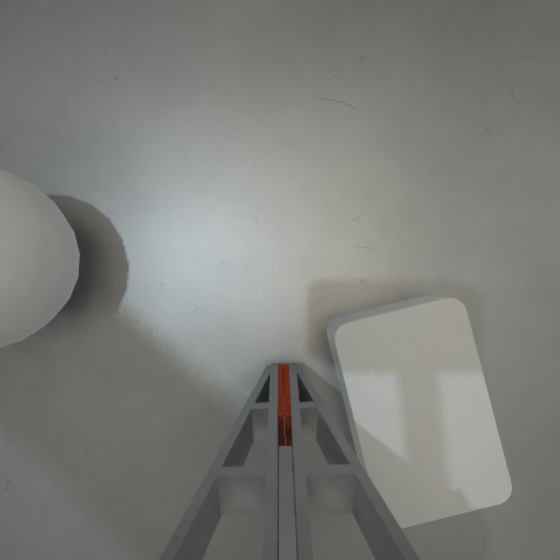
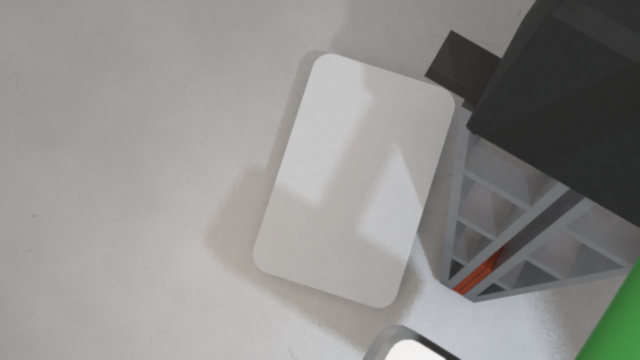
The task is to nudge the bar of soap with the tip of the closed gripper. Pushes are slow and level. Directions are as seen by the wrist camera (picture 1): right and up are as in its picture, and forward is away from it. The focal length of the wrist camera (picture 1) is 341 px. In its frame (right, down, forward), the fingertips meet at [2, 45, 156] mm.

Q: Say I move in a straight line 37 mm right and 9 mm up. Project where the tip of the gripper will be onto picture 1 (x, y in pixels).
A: [363, 359]

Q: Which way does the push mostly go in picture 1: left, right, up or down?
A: right

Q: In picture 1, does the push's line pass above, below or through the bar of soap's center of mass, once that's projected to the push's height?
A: Above it

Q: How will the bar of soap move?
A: It slides, and turns clockwise by about 15° (seen from above).
